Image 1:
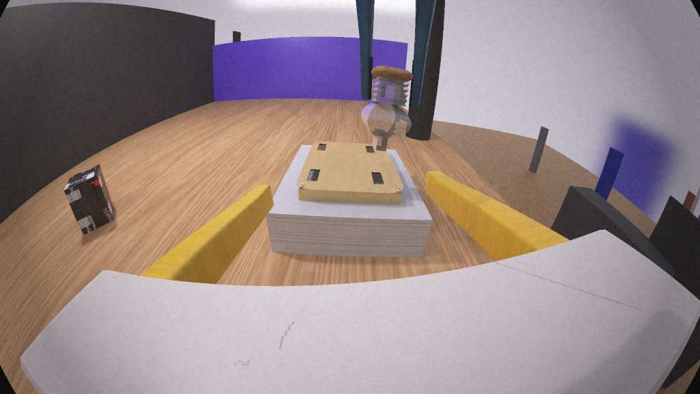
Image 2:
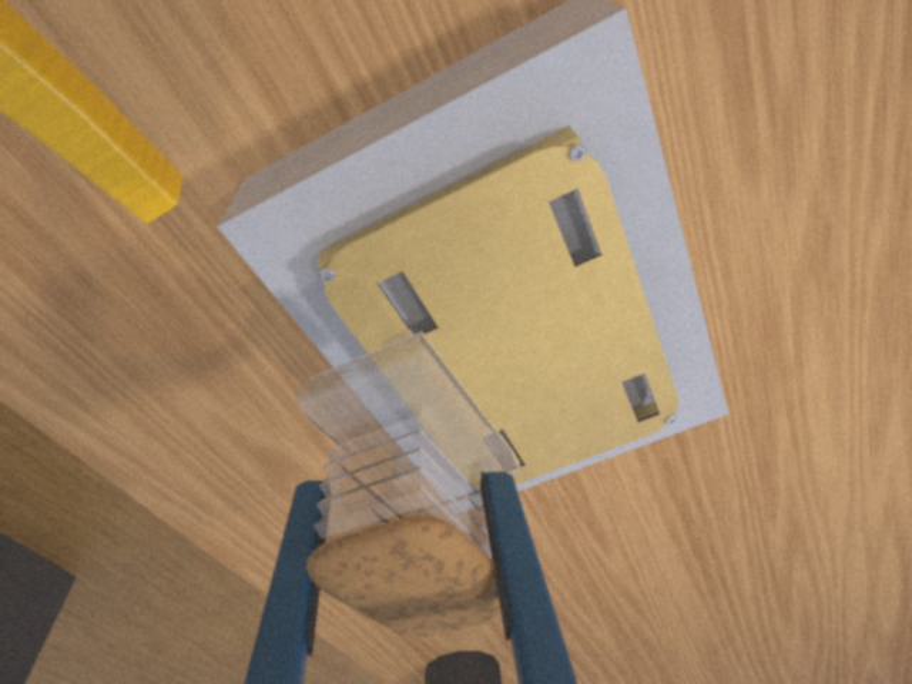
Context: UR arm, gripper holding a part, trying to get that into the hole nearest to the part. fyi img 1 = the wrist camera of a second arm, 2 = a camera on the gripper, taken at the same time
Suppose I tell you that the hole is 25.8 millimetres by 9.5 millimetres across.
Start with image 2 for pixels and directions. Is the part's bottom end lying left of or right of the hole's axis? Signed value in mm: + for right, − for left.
2.0

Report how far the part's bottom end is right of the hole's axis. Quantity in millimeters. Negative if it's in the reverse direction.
2.0

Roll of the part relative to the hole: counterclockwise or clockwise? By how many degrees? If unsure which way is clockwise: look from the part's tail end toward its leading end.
Counterclockwise, 1 degree

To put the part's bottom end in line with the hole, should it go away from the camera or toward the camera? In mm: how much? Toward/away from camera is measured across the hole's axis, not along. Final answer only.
Away, 0.8 mm

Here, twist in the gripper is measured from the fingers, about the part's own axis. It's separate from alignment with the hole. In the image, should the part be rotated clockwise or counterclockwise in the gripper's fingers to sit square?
clockwise

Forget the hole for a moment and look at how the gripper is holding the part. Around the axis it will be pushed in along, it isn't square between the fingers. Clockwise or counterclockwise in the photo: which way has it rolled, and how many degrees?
counterclockwise, 29 degrees

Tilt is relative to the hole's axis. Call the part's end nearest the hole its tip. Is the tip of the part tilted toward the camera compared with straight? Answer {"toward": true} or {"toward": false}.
{"toward": true}

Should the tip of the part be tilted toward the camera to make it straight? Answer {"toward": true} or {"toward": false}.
{"toward": false}

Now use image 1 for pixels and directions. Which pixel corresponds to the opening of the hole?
[377, 177]

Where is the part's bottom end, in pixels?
[378, 147]

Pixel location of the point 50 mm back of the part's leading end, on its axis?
[387, 92]

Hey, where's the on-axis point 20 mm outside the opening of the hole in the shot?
[379, 158]

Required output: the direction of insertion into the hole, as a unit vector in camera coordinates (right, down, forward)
[-0.06, 0.88, 0.48]

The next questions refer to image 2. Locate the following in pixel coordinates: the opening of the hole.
[409, 306]

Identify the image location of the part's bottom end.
[417, 359]

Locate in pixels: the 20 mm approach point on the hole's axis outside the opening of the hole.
[410, 342]

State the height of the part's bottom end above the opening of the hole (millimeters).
29.7 mm

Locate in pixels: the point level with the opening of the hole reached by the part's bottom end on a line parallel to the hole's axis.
[414, 304]

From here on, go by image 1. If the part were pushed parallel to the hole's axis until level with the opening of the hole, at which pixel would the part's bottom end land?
[375, 177]
